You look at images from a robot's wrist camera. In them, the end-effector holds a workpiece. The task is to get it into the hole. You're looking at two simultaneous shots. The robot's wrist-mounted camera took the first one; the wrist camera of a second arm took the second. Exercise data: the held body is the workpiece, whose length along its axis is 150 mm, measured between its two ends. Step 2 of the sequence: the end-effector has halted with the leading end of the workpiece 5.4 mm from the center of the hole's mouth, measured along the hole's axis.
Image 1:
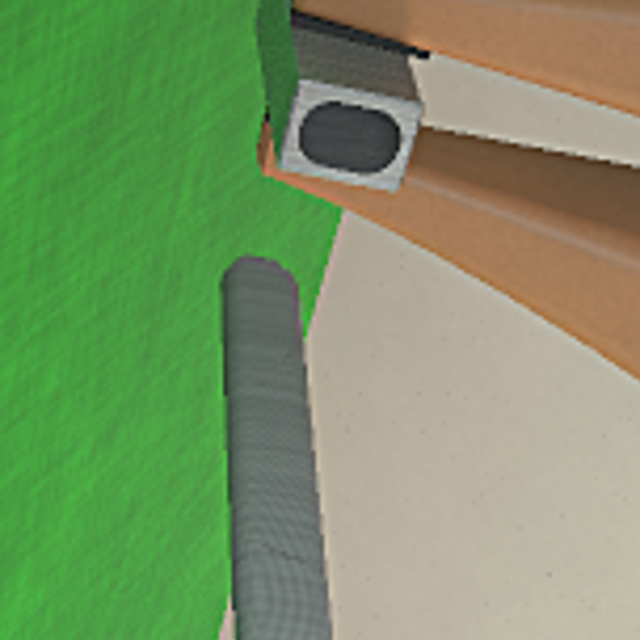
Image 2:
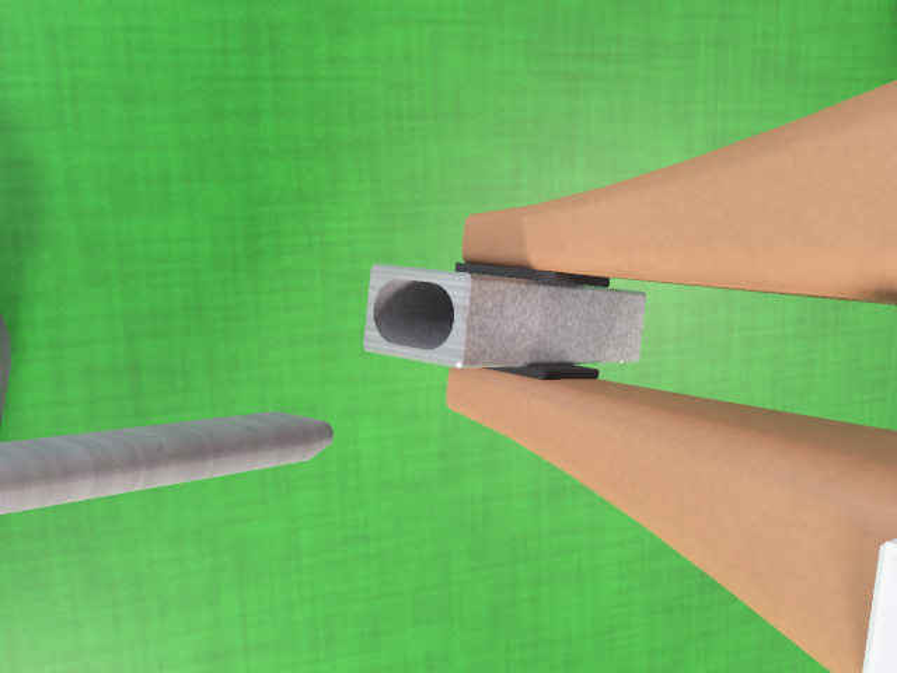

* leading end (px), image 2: [317, 431]
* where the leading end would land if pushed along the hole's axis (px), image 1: [255, 245]
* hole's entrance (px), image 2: [412, 313]
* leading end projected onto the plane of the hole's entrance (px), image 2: [352, 428]
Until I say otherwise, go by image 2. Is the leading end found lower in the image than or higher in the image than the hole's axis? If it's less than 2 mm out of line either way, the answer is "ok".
lower
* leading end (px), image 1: [258, 268]
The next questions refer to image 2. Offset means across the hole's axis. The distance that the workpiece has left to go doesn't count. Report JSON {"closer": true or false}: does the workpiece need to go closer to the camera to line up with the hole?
{"closer": true}
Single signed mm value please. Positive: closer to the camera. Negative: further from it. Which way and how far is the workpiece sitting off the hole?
-9.6
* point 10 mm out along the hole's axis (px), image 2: [346, 310]
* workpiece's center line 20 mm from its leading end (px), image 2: [153, 455]
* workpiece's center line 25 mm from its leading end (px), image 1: [266, 391]
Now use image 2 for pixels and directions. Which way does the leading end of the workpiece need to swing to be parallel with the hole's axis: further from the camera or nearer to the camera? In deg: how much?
1° further
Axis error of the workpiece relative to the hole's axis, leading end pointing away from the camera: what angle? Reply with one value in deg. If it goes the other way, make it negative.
-1
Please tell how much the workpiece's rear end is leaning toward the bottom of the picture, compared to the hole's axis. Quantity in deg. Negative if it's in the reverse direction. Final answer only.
2
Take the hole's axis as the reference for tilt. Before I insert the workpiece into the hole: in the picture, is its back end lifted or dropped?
Dropped
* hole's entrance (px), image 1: [349, 138]
